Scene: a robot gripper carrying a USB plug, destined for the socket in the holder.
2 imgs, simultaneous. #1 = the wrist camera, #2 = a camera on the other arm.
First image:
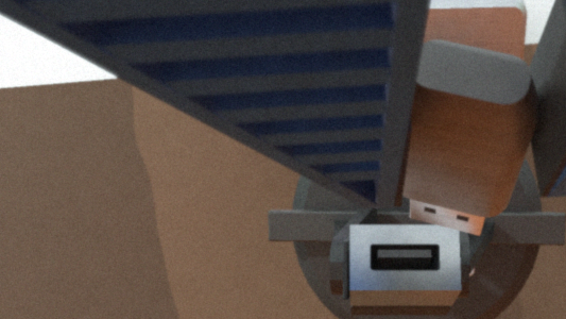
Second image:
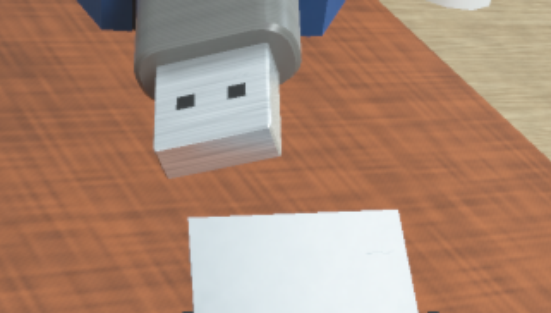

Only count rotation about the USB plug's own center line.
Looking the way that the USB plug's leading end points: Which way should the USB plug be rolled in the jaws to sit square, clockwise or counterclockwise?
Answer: counterclockwise
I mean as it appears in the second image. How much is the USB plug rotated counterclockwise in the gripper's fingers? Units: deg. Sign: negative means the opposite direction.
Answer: 20.7
